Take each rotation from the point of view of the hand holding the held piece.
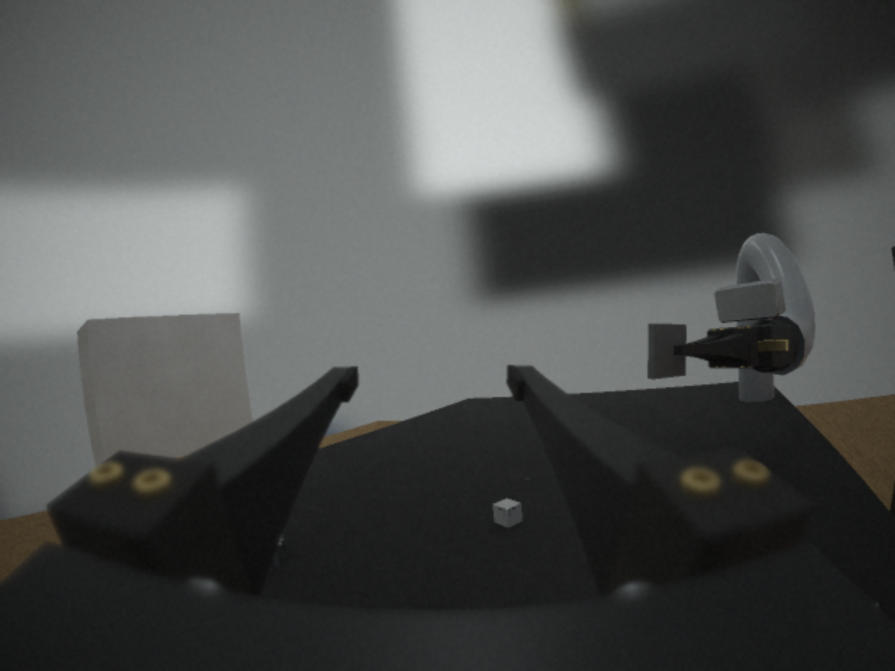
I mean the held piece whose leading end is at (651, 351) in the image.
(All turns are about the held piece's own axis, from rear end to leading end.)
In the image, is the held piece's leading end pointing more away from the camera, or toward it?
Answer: toward
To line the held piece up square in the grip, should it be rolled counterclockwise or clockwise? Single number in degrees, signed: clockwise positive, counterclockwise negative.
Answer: 4
